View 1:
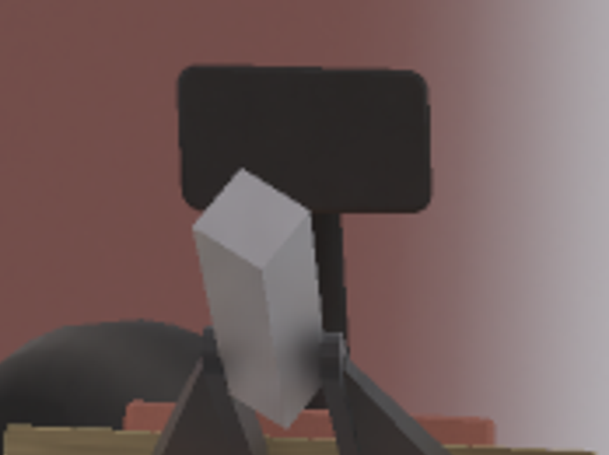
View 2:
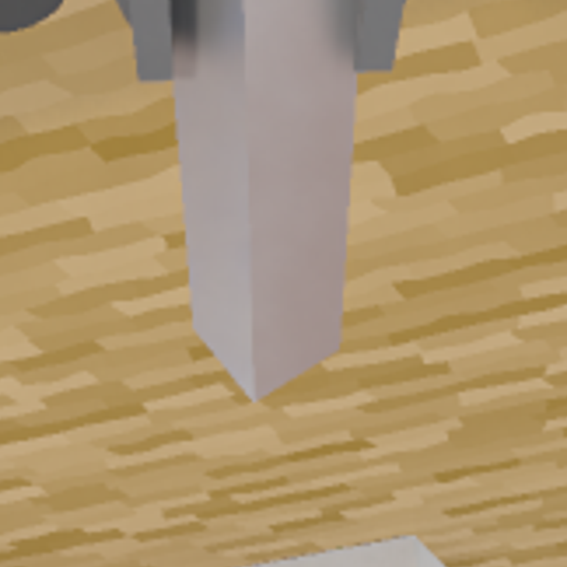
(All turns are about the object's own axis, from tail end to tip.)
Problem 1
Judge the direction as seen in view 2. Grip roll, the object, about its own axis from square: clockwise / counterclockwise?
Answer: Counterclockwise

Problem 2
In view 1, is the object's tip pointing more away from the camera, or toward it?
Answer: Toward

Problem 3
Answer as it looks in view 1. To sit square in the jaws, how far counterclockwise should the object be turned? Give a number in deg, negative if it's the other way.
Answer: 32
